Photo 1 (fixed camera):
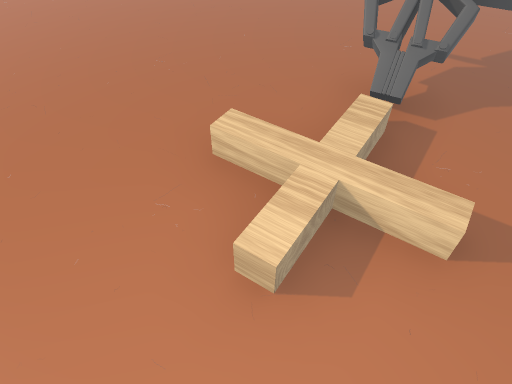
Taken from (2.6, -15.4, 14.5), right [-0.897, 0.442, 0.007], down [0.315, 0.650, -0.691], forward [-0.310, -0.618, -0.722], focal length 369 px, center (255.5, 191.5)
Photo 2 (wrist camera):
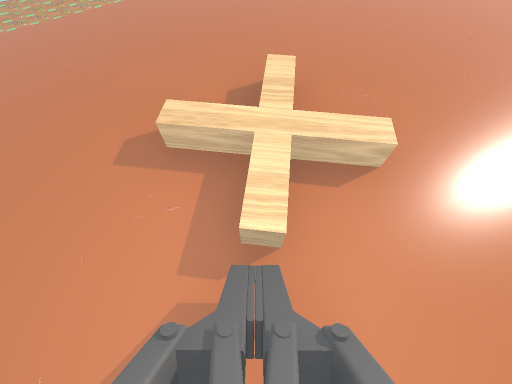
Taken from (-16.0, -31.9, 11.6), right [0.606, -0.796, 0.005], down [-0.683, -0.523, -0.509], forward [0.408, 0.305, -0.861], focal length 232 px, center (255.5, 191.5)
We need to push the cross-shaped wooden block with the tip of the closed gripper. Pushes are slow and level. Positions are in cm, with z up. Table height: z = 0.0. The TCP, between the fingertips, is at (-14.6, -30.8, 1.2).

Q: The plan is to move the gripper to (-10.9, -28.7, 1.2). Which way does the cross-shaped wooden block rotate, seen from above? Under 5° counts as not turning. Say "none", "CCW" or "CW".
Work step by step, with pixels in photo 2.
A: The push goes from (255, 280) to (265, 194).
In photo 2, it goes mostly up.
The center of mass is at (273, 133).
The push's line passes through the center of mass.
Pushing up, through the center of mass, slides it with almost no turn.
Answer: none
